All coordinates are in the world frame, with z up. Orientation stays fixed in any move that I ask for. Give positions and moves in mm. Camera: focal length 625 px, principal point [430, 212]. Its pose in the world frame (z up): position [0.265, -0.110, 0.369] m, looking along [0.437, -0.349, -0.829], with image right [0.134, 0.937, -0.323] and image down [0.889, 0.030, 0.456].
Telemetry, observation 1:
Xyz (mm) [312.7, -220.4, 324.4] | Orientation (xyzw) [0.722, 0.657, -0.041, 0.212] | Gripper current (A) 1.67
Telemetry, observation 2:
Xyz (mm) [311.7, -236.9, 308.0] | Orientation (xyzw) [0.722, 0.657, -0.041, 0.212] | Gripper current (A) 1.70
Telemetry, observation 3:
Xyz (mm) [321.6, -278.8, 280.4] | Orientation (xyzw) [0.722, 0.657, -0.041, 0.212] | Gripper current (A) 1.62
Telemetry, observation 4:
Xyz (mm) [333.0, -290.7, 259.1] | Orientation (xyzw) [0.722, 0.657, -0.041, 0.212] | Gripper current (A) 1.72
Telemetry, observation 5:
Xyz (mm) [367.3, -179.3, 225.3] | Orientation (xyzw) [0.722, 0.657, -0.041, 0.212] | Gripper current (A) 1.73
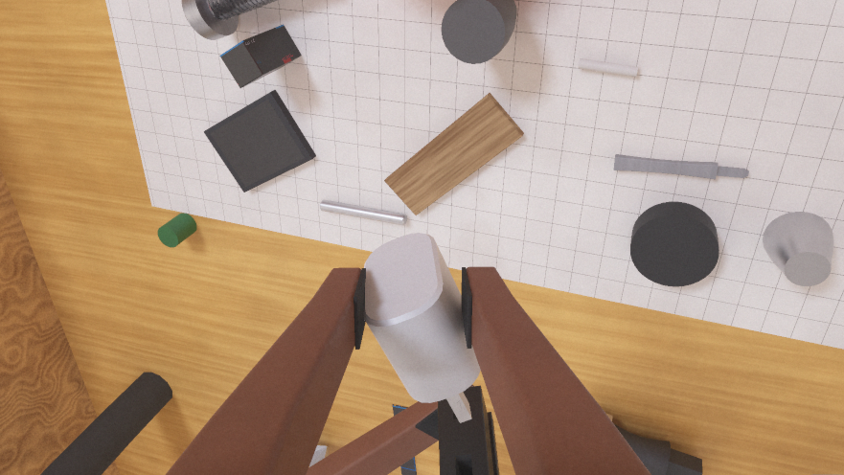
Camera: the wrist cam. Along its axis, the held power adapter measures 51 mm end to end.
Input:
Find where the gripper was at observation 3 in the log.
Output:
[321.6, -278.8, 280.4]

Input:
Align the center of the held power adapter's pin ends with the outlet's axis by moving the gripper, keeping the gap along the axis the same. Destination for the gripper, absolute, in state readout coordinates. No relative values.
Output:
[368.3, -180.9, 230.4]
